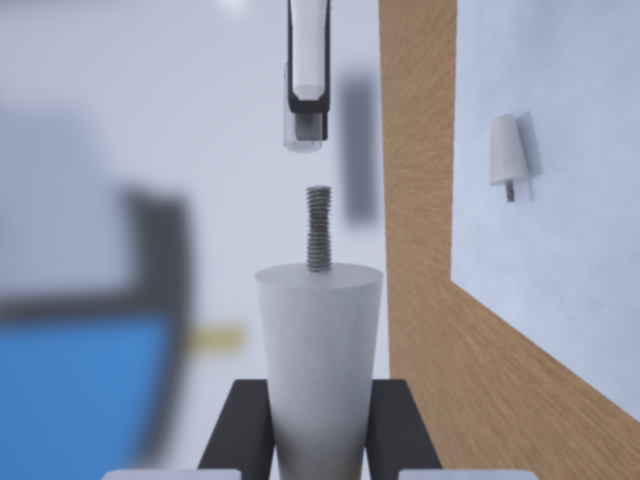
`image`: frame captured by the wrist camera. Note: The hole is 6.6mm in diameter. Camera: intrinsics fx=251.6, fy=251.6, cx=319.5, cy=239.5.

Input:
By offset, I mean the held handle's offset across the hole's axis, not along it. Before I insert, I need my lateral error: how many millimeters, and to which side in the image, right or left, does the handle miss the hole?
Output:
4.0 mm, right
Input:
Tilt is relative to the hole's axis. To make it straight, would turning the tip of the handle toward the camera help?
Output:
No
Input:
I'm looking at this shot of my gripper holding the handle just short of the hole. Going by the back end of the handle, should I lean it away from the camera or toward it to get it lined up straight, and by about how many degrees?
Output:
Toward the camera, 5°
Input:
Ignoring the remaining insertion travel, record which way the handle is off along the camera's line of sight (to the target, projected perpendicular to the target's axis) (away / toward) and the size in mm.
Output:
Toward, 19.9 mm
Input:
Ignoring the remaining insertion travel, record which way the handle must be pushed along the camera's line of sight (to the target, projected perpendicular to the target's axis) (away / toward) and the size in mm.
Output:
Away, 19.9 mm
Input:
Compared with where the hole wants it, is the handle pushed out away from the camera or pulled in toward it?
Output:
Pulled in
